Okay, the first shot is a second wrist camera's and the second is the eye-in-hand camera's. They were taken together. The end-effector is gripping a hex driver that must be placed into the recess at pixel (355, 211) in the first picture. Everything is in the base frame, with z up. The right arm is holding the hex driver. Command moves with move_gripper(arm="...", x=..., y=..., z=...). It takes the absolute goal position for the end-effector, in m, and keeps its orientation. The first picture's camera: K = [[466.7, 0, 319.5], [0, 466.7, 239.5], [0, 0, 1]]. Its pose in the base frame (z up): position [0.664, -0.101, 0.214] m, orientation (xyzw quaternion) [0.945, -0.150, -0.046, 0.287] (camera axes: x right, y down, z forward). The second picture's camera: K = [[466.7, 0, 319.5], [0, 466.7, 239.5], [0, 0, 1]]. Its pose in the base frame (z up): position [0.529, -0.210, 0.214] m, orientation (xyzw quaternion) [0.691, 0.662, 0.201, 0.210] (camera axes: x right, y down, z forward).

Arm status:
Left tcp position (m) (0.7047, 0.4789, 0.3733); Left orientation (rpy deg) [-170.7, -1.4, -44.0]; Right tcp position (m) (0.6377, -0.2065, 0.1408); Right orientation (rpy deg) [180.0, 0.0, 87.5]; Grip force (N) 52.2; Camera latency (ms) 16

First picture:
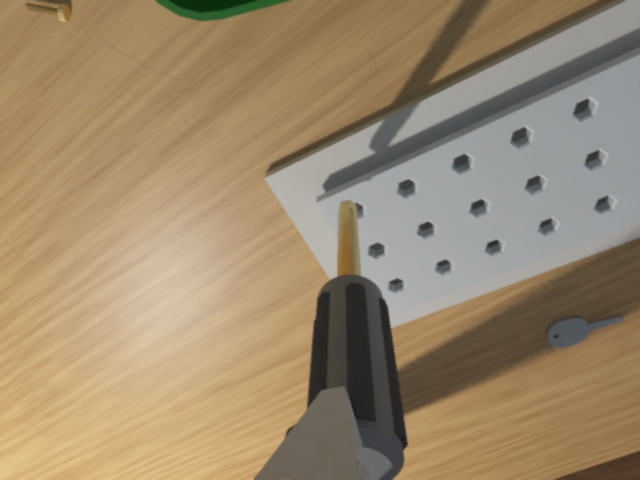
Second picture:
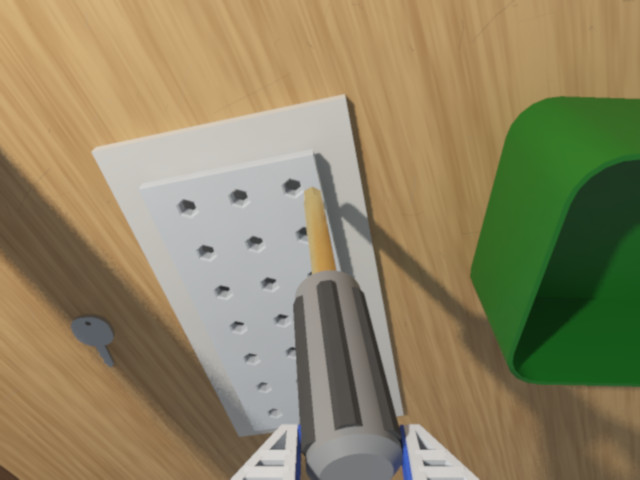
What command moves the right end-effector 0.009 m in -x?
move_gripper(arm="right", x=0.6287, y=-0.2065, z=0.1408)

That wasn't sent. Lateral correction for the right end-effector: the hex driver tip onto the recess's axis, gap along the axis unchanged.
move_gripper(arm="right", x=0.6400, y=-0.2170, z=0.1408)

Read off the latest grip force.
52.2 N
